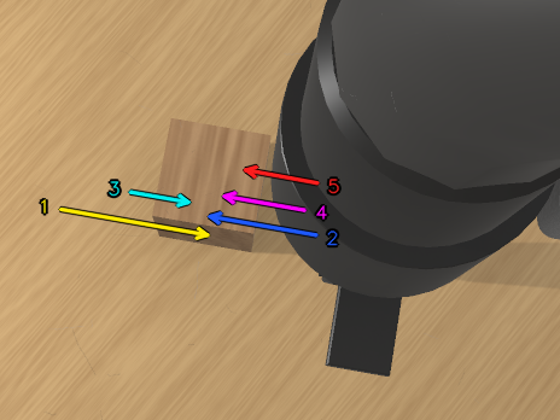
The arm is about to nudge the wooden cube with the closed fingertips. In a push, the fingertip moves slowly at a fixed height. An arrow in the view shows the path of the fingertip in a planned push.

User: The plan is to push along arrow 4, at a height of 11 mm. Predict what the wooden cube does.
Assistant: It slides along with almost no turn.
